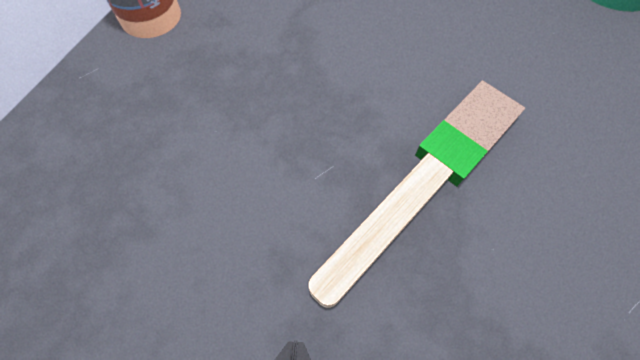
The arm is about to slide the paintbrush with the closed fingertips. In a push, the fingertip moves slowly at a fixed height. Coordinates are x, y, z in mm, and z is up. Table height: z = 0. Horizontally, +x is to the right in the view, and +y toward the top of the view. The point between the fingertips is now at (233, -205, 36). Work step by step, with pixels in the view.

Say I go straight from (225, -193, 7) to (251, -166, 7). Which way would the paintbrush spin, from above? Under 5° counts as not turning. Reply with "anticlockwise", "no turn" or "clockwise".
Center of mass: (431, 173)
Path: (285, 333) to (334, 279)
The line of the push goes through the center of mass.
That leaves almost no lever to turn it.
Answer: no turn
